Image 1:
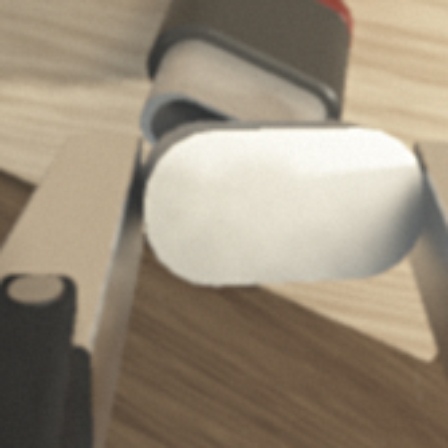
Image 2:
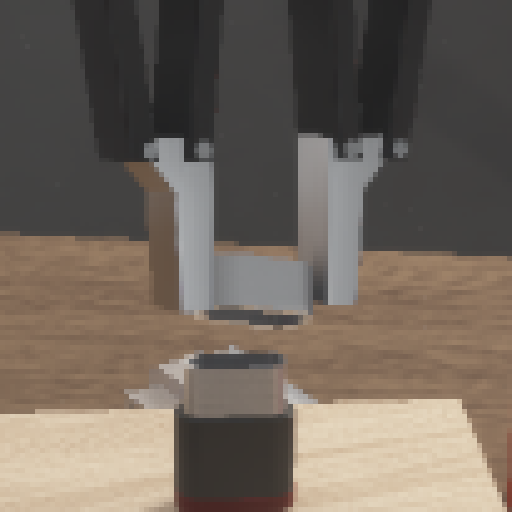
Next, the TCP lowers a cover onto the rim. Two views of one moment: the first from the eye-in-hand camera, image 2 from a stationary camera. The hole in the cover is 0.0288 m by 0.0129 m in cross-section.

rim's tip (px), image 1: (229, 149)
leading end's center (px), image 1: (267, 188)
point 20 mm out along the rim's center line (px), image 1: (203, 247)
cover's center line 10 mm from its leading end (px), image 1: (282, 200)
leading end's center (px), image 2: (253, 317)
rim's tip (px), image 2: (235, 360)
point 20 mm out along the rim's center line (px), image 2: (235, 290)
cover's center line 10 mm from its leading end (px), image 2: (252, 280)
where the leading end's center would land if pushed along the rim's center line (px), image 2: (253, 352)
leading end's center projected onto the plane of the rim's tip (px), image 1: (277, 141)

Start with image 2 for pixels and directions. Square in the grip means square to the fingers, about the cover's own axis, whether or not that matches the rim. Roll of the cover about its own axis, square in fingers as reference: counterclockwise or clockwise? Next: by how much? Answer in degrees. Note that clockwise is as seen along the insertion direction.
counterclockwise, 1 degree

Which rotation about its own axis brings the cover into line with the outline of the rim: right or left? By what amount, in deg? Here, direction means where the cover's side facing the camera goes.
left, 25 degrees

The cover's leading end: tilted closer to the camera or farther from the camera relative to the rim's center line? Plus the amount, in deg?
closer, 36 degrees

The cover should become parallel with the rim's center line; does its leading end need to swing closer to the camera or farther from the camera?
farther

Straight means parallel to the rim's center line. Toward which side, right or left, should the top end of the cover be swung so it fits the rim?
right

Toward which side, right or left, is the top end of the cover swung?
left

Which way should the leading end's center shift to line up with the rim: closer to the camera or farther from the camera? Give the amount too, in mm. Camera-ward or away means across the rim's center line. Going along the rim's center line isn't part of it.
closer, 5.5 mm

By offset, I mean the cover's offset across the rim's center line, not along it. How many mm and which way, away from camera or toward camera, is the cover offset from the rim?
5.5 mm away from the camera.

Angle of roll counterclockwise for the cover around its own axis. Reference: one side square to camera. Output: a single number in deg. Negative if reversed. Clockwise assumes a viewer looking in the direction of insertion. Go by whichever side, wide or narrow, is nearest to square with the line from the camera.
31

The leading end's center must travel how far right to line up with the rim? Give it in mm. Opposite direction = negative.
-4.7

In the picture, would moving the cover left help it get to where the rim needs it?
Yes

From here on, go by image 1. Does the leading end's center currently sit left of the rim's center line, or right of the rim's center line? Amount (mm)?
right, 6.3 mm

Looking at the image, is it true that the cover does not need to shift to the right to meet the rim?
Yes
